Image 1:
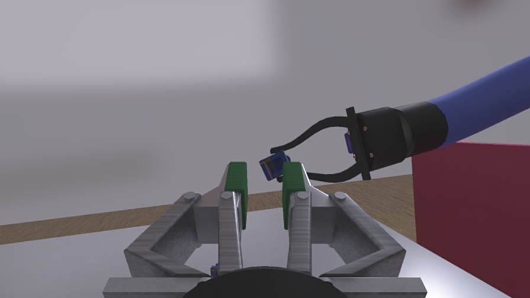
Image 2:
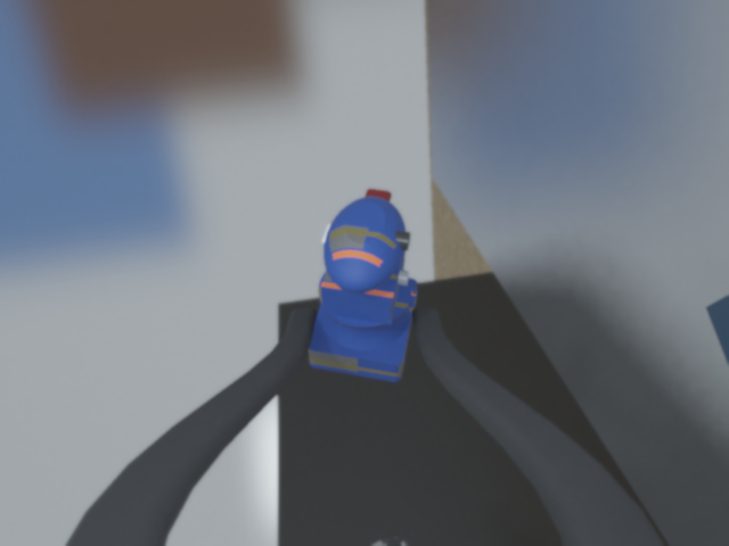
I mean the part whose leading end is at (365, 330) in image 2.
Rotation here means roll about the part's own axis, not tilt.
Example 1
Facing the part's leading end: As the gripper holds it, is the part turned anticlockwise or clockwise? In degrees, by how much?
12° anticlockwise
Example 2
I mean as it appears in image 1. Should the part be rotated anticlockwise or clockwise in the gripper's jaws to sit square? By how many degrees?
12° clockwise
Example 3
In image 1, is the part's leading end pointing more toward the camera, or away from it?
Toward
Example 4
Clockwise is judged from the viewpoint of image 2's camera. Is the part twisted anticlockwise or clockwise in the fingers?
Clockwise
